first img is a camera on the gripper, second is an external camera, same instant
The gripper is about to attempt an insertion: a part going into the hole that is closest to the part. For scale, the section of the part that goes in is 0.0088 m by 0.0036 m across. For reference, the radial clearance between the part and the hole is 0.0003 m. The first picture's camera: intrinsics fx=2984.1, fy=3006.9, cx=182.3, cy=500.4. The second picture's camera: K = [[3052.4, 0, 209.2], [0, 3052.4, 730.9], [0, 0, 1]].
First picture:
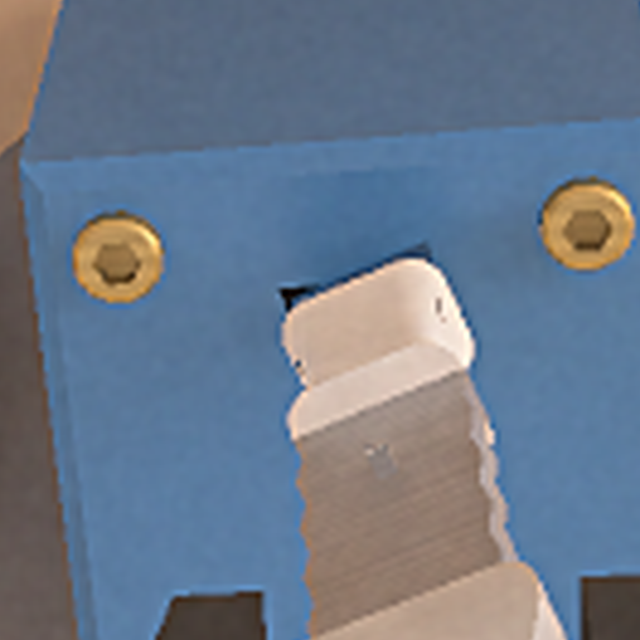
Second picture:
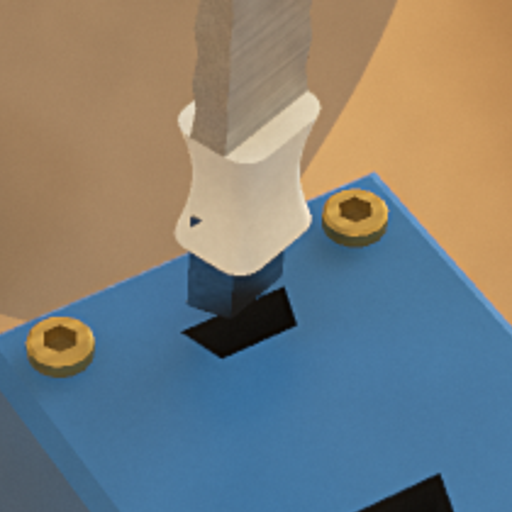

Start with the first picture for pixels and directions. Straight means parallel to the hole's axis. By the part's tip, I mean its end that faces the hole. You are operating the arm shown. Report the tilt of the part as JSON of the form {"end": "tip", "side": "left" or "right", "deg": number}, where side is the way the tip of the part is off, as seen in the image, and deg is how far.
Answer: {"end": "tip", "side": "left", "deg": 3}

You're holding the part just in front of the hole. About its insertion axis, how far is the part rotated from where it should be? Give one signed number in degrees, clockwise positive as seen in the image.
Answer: -20°

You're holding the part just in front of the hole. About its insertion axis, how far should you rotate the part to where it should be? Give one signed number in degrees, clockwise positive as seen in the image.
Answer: +20°

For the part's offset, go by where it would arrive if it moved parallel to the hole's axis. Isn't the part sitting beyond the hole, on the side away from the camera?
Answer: No

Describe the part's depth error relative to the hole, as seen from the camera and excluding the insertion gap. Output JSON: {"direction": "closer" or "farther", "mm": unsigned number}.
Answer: {"direction": "closer", "mm": 2.2}

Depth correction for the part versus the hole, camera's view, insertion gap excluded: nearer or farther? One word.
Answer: farther
